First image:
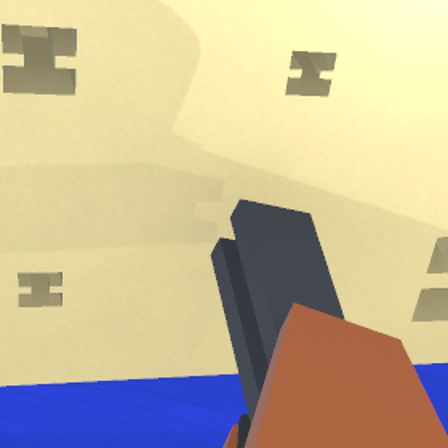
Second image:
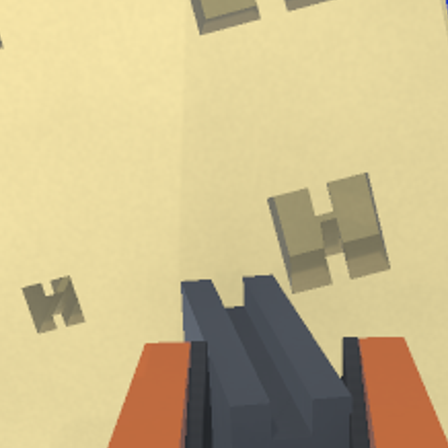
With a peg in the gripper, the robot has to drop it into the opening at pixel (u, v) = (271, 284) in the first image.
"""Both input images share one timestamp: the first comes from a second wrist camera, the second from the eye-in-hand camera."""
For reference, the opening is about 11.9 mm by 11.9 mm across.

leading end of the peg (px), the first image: [260, 234]
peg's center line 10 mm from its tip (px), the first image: [275, 288]
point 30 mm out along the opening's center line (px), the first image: [327, 424]
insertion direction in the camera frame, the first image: [-0.27, -0.69, 0.67]
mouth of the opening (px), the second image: [329, 234]
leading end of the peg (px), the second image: [228, 322]
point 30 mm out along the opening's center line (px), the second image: [345, 319]
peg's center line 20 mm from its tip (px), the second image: [256, 381]
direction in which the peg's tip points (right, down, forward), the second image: [-0.18, -0.36, 0.92]
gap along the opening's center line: 6.3 mm
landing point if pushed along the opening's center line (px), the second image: [230, 304]
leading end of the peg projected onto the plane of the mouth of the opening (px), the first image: [249, 208]
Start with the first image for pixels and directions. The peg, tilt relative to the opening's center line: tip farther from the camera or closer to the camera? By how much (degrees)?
8 degrees closer
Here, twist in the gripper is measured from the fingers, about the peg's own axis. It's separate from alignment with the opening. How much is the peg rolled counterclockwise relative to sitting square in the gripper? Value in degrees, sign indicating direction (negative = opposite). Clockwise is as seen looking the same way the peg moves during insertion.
0
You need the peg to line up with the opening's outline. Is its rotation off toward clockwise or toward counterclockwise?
It's off toward clockwise.
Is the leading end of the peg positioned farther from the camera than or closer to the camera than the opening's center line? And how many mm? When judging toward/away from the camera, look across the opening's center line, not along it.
14.4 mm closer
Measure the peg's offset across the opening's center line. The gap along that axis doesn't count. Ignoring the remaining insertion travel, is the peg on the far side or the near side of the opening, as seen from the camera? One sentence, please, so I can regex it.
It is on the near side.
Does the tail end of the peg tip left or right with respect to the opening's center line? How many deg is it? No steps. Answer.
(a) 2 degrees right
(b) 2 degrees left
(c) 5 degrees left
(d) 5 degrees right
c
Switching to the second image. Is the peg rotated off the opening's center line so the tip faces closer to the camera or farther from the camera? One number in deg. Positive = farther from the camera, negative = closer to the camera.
+1
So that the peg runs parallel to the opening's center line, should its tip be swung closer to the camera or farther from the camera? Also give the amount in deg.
1 degree closer
